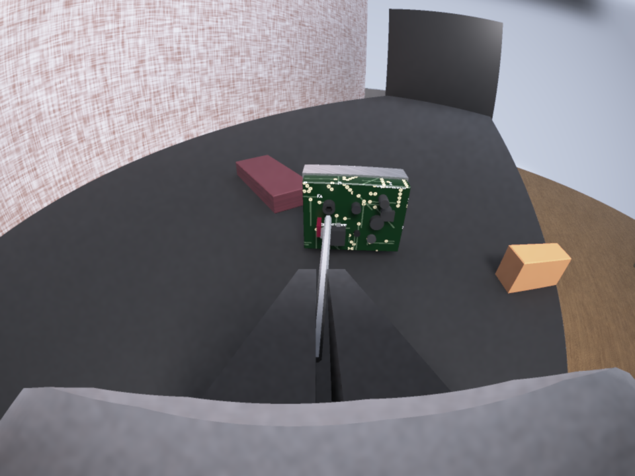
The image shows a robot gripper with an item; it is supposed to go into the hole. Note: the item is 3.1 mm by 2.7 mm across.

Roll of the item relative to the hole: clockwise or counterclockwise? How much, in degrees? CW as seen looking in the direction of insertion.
Unclear from this view: probably between 29 degrees clockwise and 15 degrees counterclockwise. A closer look or another angle would help.

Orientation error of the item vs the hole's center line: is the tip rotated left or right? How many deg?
Right, 1 degree

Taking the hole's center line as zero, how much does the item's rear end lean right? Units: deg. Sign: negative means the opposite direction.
-1

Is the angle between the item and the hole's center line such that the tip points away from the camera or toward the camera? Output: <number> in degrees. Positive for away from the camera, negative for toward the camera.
2

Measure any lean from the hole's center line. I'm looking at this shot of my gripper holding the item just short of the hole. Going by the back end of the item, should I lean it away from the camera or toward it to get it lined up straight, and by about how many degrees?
Away from the camera, 2°

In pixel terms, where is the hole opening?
[328, 209]

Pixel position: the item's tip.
[328, 217]

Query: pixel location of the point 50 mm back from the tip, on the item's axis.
[321, 292]

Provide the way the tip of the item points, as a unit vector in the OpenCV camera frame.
[0.08, -0.54, 0.84]

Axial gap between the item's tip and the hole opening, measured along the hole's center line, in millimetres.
10.9 mm

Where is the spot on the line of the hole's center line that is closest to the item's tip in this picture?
[328, 220]

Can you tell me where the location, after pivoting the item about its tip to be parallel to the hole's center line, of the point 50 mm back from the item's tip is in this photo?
[324, 297]

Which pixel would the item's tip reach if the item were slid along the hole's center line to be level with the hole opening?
[328, 206]
